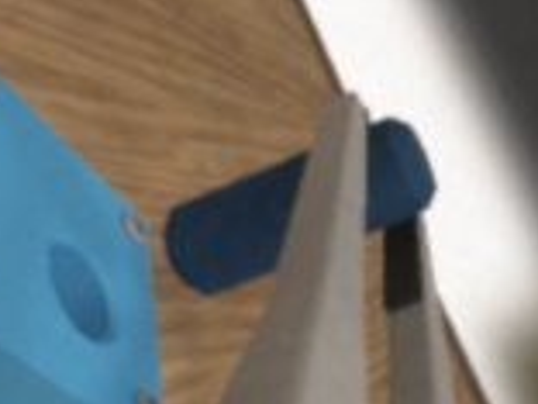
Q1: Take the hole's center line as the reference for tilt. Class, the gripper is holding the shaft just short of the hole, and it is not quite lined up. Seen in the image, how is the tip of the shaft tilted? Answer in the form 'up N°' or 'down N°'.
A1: up 3°
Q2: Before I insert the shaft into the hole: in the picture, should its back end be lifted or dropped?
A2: Lifted
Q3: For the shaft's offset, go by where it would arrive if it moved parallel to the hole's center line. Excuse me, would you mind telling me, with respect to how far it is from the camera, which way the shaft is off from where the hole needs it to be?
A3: Too far from the camera
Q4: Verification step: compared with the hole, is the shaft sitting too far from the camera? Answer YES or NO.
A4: YES
